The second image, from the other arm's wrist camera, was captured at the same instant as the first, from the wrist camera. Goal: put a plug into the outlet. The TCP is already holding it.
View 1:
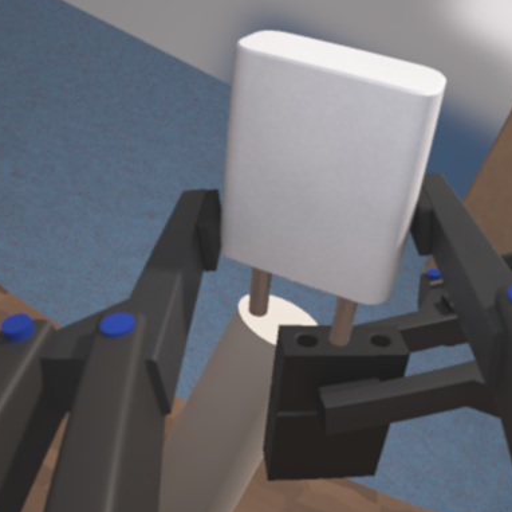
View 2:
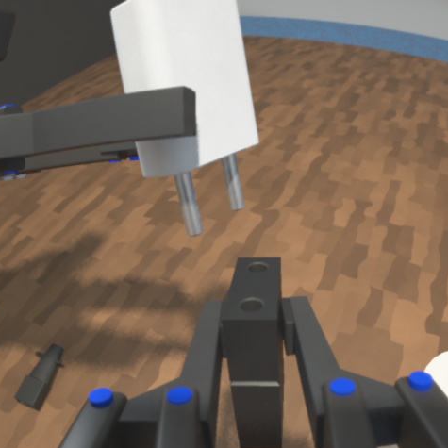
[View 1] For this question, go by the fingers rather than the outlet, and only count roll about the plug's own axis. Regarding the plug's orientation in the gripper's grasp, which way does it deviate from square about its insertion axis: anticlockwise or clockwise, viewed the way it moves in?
Clockwise
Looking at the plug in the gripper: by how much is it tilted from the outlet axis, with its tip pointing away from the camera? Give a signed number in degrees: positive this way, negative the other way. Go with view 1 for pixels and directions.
7
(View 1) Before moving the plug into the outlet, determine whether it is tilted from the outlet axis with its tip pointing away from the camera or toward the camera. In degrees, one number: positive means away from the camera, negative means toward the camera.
7
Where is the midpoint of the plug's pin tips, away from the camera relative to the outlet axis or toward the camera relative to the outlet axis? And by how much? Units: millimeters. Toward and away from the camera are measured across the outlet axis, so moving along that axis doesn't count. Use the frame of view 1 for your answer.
Toward, 14.6 mm
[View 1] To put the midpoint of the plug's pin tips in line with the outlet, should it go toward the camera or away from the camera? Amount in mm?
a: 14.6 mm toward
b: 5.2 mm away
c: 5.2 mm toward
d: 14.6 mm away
d
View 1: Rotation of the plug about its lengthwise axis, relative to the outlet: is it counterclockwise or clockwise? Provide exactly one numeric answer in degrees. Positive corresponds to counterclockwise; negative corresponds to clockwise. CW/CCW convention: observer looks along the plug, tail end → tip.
-29
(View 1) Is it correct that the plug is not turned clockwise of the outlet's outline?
No
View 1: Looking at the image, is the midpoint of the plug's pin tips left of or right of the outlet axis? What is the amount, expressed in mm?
Left, 11.1 mm
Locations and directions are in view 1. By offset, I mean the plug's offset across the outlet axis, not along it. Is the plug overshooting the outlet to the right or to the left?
left
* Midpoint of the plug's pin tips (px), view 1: (297, 326)
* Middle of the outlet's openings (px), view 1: (344, 339)
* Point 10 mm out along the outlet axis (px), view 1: (350, 307)
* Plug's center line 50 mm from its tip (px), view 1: (331, 112)
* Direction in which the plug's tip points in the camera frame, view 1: [-0.16, 0.89, 0.43]
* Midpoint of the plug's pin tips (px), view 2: (217, 220)
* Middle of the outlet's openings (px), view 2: (254, 284)
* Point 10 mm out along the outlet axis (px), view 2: (252, 248)
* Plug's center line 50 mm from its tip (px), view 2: (183, 39)
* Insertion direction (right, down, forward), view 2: [0.01, 0.87, 0.49]
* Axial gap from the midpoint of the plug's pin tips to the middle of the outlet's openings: 11.9 mm
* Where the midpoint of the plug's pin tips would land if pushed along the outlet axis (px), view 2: (221, 259)
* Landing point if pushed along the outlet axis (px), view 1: (291, 367)
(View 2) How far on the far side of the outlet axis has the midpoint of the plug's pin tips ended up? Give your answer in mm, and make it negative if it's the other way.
16.3
